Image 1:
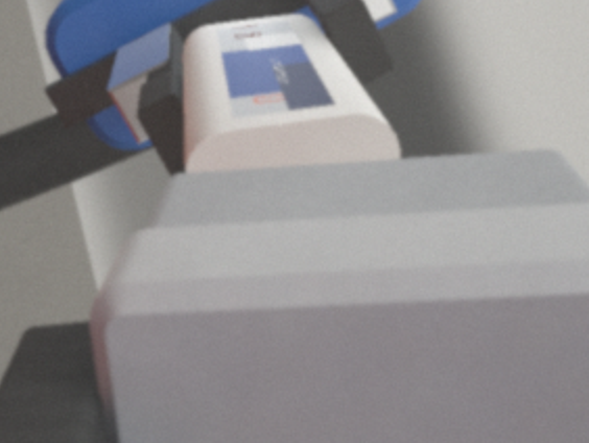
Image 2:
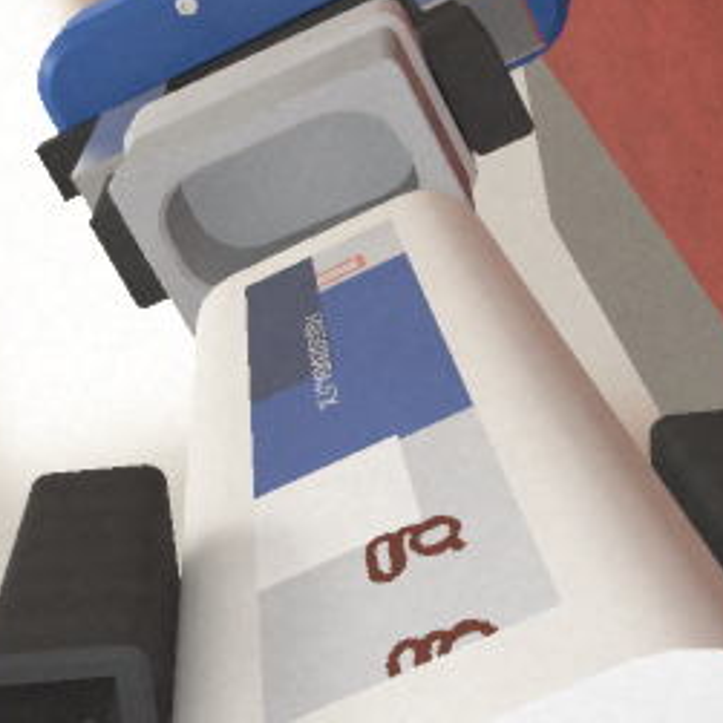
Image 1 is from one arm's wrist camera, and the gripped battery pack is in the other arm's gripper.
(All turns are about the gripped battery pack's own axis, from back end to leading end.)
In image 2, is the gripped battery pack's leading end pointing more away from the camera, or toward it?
Away
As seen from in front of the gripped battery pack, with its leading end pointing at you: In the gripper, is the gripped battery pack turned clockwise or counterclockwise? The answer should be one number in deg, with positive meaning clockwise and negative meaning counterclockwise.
20.6
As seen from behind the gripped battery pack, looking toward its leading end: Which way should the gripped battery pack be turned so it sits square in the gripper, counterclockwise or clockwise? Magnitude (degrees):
Clockwise, 20.6°
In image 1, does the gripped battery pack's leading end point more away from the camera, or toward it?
Toward
